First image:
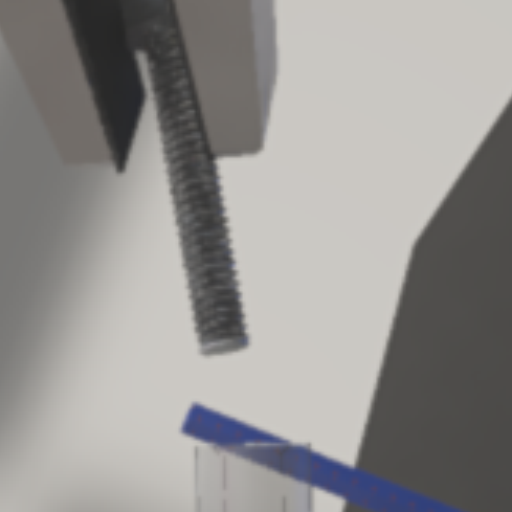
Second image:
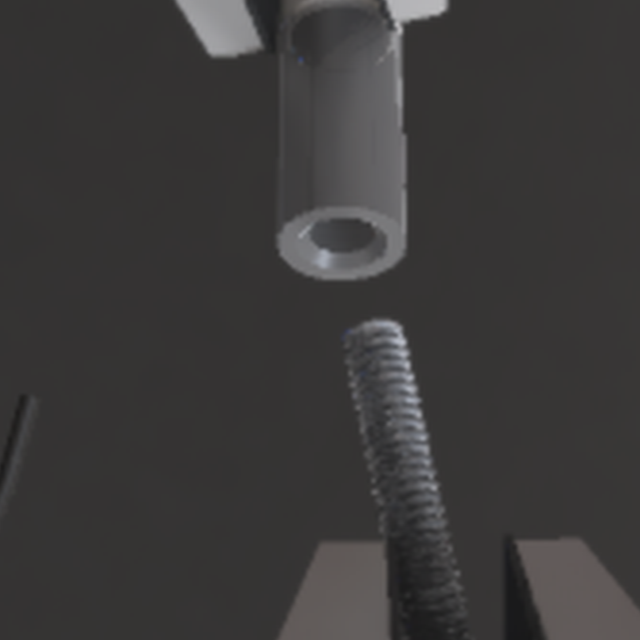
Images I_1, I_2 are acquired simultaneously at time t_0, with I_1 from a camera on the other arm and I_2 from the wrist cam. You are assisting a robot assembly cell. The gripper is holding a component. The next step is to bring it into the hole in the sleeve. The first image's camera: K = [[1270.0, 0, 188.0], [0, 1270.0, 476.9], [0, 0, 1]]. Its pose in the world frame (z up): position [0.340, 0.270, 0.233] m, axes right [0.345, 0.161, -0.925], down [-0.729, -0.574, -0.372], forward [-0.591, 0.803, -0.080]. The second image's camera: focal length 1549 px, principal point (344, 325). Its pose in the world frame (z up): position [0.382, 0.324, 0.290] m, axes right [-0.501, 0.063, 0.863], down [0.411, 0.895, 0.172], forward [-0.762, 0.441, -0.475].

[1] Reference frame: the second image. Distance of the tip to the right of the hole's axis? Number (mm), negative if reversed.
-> 2.7

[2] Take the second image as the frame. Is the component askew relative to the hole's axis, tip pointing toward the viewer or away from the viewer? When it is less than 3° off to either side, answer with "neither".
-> Toward

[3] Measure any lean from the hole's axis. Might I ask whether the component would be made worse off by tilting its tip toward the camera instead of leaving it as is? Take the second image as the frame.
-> Yes

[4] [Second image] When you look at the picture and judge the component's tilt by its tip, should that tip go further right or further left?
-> The tip should go further right.

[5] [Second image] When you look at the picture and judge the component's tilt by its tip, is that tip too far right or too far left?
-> The tip is too far left.

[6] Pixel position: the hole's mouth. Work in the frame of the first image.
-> (252, 444)

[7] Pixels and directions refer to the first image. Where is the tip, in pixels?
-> (224, 349)

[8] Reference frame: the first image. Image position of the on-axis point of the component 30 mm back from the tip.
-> (177, 86)

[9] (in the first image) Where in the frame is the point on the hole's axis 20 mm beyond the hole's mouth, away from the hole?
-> (247, 259)

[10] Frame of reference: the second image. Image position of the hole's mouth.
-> (342, 244)

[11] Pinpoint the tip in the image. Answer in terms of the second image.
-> (371, 333)

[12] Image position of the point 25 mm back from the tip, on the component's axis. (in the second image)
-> (426, 587)

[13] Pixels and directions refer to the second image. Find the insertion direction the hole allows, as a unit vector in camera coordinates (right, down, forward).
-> [-0.01, -0.85, 0.52]

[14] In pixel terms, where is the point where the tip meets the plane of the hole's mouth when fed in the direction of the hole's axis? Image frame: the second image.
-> (370, 242)

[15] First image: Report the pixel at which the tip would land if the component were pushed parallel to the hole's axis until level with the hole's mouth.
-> (227, 445)
